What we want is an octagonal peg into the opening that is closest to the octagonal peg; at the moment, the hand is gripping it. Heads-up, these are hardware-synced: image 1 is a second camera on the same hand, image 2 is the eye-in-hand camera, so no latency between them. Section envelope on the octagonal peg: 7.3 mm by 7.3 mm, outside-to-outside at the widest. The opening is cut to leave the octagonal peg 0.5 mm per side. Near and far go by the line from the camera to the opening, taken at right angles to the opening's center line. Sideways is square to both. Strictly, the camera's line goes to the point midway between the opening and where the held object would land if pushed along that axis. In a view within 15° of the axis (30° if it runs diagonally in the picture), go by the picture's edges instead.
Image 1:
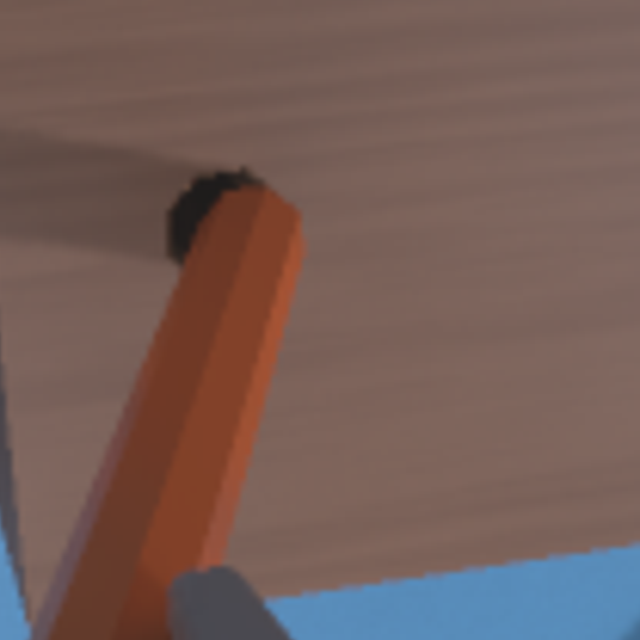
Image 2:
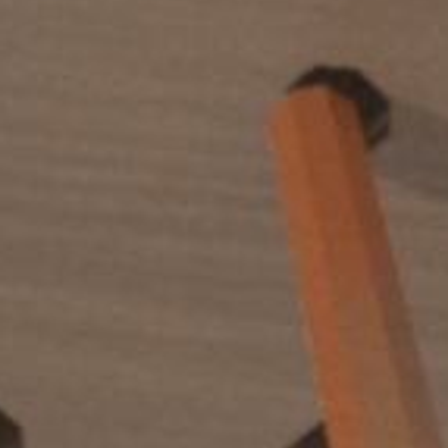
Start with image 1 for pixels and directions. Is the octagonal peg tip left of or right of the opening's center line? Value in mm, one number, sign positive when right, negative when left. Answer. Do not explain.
2
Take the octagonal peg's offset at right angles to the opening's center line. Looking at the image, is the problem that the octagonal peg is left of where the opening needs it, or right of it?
It's right of it.
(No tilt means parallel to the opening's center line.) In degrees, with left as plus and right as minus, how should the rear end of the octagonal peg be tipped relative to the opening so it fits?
-20°
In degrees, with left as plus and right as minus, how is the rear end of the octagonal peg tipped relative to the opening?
+20°
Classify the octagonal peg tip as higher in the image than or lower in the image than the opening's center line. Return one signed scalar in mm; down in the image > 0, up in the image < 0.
0
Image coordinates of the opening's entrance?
[225, 228]
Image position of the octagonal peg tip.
[254, 234]
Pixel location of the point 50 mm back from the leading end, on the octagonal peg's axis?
[148, 545]
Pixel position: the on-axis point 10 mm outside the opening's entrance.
[257, 272]
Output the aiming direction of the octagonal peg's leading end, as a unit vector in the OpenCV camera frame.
[0.17, -0.47, 0.86]
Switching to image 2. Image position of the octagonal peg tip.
[312, 124]
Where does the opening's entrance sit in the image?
[338, 114]
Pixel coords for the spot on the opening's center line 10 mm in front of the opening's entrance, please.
[309, 173]
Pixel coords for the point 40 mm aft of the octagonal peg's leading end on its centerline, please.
[377, 407]
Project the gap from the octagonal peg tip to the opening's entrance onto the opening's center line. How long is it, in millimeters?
2 mm
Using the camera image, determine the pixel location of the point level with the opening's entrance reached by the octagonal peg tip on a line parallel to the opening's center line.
[318, 112]
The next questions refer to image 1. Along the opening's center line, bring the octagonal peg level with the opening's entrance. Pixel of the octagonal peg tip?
[247, 225]
